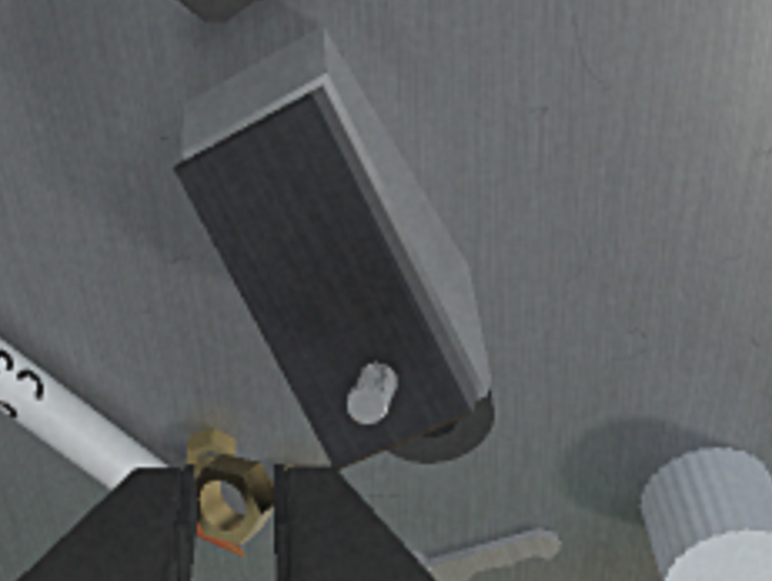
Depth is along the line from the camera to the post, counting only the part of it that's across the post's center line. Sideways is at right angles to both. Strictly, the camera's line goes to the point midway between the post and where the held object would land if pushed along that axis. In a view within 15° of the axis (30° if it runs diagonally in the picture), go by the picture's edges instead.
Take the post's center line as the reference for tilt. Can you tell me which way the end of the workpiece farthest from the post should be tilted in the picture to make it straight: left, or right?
Right
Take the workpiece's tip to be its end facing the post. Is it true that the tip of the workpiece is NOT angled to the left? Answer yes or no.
yes
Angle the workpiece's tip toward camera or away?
away
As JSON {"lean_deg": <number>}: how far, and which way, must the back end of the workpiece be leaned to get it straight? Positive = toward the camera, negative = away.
{"lean_deg": 9}
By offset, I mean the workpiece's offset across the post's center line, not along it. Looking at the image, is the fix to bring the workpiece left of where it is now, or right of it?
The fix is to bring it right.
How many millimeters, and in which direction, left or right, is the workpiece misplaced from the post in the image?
9.4 mm, left
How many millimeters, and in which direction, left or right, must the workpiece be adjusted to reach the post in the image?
9.4 mm, right
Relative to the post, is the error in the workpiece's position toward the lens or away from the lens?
Away from the lens
